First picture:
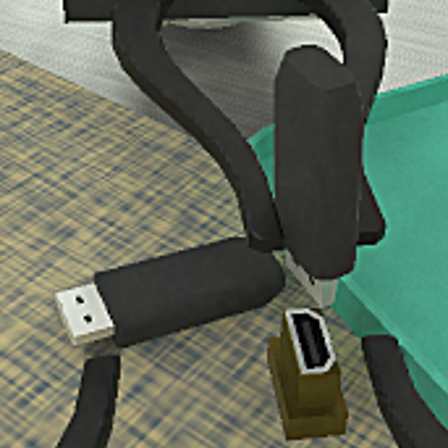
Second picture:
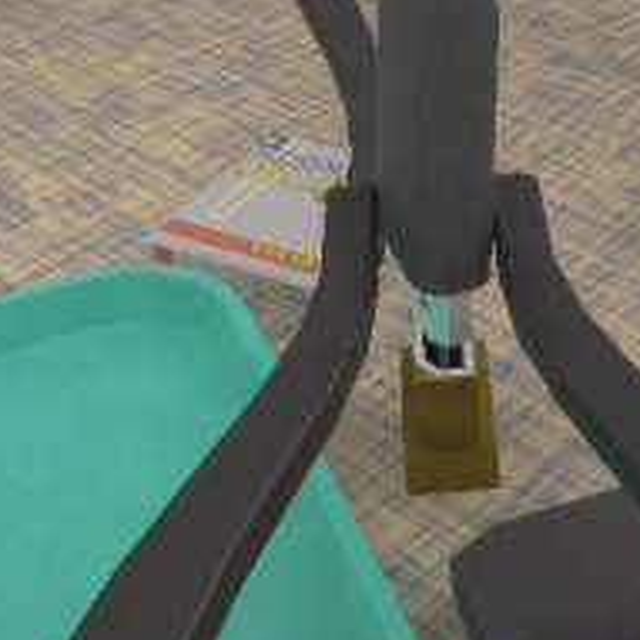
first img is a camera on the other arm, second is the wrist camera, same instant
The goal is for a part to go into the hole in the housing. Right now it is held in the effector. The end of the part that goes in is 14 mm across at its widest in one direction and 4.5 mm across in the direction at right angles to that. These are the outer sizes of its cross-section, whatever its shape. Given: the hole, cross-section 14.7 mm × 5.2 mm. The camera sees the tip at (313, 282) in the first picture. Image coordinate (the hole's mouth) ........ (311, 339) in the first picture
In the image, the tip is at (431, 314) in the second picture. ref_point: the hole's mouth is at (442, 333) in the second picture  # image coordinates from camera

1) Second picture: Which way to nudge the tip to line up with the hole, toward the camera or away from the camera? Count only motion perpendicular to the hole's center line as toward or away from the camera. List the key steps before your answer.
The second picture: tip at (431, 314), hole at (442, 333)
The first picture: tip at (313, 282), hole at (311, 339)
Let g be the gap along the axis, d the offset away from the second picture's camera, and s the offset to the right in the second picture
s ≈ -1.1 mm
In the second picture it looks 2.4 mm out along the axis: 0.79 g + 0.61 d = 2.4
In the first picture it looks 11.0 mm out along the axis: 0.69 g - 0.69 d - 0.22 s = 11.0
Solving: g = 8.5 mm, d = -7.1 mm
Answer: away
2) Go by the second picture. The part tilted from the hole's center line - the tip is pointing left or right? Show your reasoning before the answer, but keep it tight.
Tip at (431, 314)
30 mm back along its center line: (435, 99)
If it were straight, that would be at (416, 101)
The difference has a component of 19.0 px right
At about 8.57 px/mm, that's 19.0 / 8.57 = 2.2 mm
Its rear end leans asin(2.2 / 30) = 4° that way, so its tip points left
Answer: left
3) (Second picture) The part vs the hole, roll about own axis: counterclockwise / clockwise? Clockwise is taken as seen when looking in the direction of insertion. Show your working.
Across its tip, its midline runs from (414, 317) to (448, 310)
Matched to the hole, that would run from (413, 314) to (450, 313)
So it's rolled about 18° counterclockwise
Answer: counterclockwise
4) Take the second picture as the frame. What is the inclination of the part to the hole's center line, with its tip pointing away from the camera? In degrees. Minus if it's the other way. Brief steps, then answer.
Tip at (431, 314)
30 mm back along its center line: (435, 99)
If it were straight, that would be at (416, 101)
The difference has a component of 0.8 px away from the camera
At about 4.12 px/mm, that's 0.8 / 4.12 = 0.2 mm
Its rear end leans asin(0.2 / 30) = 0° that way
Answer: 0
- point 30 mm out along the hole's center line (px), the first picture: (326, 221)
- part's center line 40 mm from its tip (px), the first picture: (317, 114)
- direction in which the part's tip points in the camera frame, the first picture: [0.03, 0.79, 0.62]
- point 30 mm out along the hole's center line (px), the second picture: (427, 133)
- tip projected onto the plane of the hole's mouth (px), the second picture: (436, 369)
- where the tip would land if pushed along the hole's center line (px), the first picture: (309, 313)
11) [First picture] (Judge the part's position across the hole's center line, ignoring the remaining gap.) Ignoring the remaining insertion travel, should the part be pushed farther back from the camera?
No.
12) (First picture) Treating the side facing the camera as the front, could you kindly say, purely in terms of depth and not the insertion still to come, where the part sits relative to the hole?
Behind it
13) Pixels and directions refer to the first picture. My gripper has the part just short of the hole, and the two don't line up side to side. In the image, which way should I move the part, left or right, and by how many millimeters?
Right, 1.1 mm
